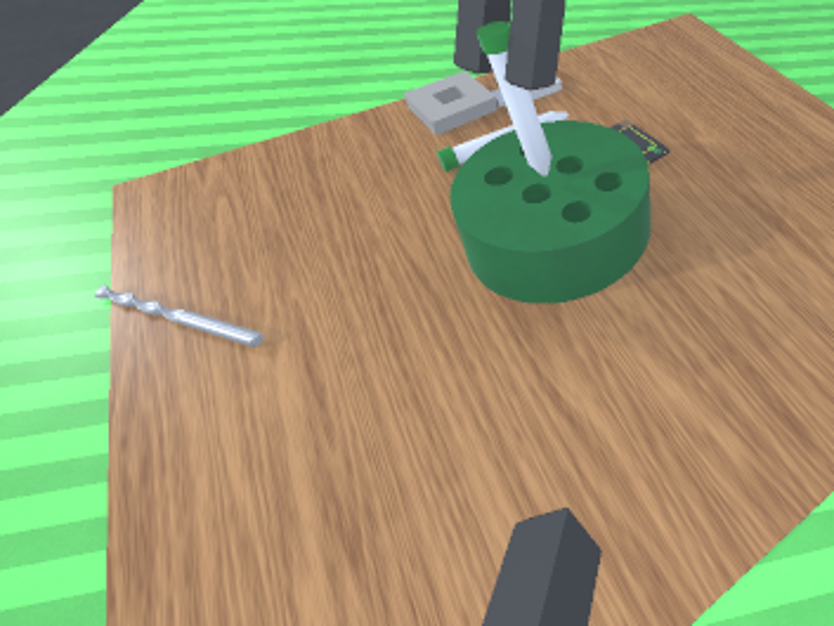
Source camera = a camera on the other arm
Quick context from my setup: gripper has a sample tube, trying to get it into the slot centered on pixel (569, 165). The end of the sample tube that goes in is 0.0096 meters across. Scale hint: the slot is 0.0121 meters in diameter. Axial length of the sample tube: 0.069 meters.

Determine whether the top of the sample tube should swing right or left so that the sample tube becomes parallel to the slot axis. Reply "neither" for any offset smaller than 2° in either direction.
Right
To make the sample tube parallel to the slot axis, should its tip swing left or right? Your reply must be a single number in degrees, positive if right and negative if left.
-6.9
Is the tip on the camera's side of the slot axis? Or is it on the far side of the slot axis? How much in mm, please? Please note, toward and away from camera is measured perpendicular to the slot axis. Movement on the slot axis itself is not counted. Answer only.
Camera's side, 8.3 mm
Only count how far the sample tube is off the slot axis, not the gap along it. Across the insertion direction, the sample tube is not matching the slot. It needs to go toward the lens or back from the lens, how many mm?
Back from the lens, 8.3 mm.
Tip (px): (545, 174)
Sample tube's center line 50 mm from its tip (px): (509, 75)
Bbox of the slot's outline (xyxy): [555, 156, 583, 174]
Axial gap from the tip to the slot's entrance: 4.2 mm
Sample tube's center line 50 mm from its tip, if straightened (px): (526, 73)
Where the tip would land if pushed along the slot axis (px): (546, 181)
